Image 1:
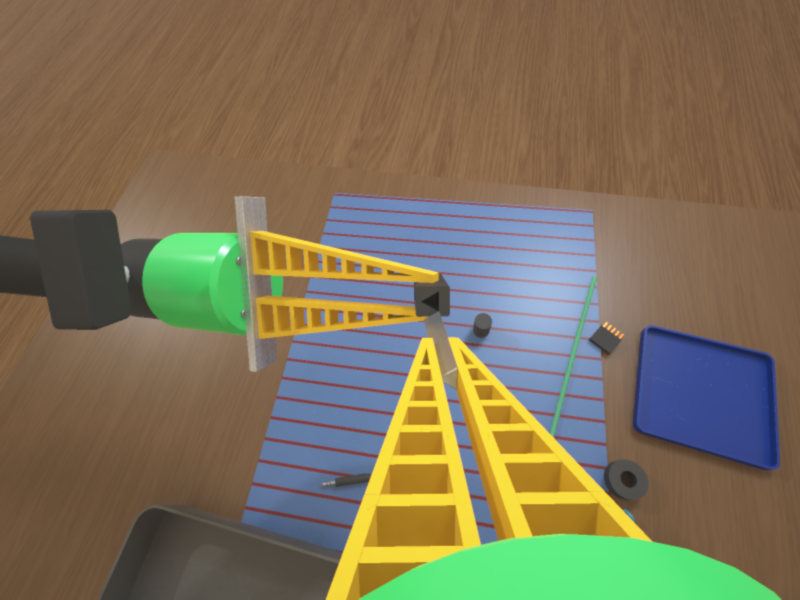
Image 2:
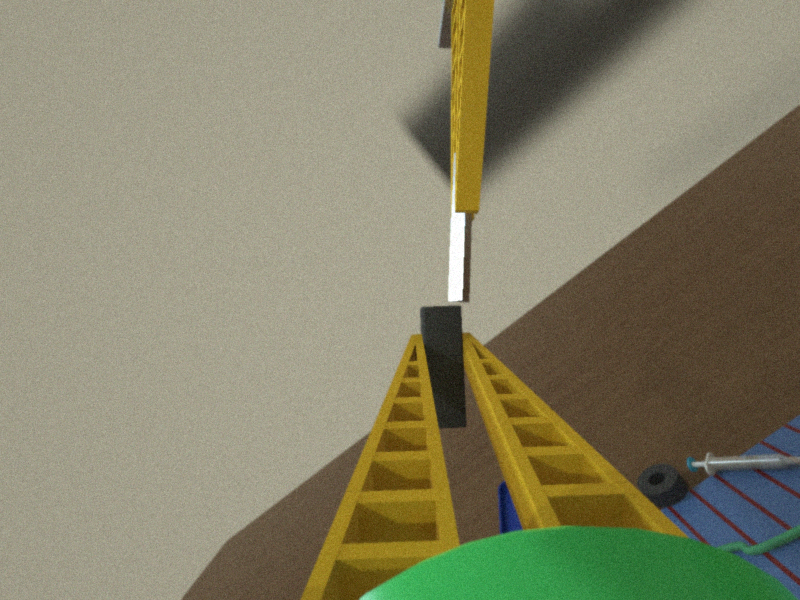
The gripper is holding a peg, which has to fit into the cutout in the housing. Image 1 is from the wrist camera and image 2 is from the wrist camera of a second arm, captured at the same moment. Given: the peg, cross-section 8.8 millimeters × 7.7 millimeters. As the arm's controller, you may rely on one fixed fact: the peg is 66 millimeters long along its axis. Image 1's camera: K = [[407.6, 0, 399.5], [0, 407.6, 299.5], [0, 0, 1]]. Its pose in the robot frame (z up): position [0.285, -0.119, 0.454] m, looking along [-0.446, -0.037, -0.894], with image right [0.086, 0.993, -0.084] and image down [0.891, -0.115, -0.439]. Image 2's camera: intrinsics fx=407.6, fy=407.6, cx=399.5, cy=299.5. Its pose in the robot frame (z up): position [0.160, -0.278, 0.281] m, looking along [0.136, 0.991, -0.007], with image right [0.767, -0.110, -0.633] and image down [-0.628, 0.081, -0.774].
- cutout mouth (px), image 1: (432,301)
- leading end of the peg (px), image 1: (434,319)
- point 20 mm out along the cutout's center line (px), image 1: (435,310)
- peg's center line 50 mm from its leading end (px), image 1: (445,359)
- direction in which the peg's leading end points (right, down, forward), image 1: [-0.01, -0.27, 0.96]
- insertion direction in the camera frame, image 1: [0.01, -0.20, 0.98]
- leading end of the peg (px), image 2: (460,301)
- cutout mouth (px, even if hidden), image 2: (439,307)
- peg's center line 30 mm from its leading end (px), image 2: (462,232)
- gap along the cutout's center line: 2 mm
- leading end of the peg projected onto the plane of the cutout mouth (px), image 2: (460,306)
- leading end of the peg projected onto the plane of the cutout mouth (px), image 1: (433,318)
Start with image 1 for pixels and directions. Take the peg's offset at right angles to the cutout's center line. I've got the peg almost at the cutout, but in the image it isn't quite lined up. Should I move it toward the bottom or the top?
top
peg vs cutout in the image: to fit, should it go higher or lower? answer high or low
high
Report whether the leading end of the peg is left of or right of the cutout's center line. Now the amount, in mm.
right, 1 mm
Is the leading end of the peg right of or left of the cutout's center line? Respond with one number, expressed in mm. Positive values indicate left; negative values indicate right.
-1
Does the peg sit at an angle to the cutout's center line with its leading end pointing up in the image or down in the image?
up
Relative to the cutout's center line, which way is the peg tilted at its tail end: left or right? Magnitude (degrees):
right, 1°
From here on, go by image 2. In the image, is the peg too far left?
No
